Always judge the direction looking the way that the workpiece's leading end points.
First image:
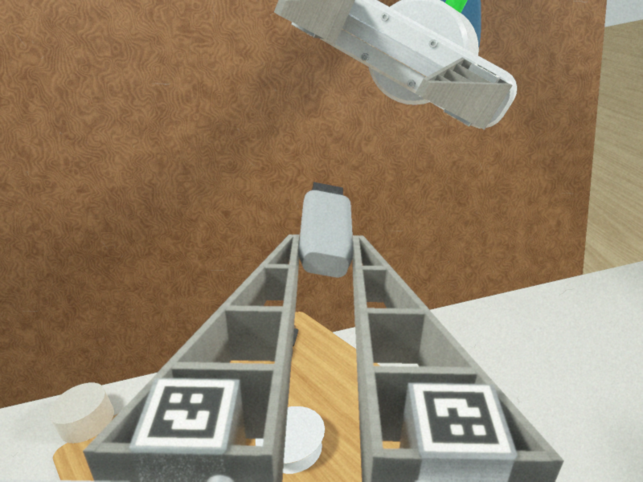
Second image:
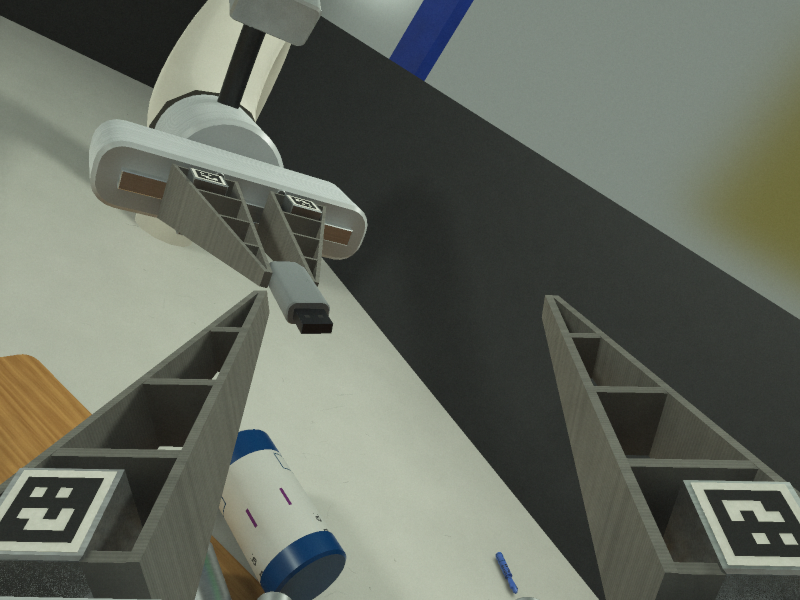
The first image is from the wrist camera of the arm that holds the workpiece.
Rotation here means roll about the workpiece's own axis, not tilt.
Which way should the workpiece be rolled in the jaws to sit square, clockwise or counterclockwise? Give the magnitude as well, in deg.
Counterclockwise, 11 deg
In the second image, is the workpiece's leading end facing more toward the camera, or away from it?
Toward
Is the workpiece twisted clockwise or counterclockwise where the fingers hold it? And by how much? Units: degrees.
Clockwise, 11 deg
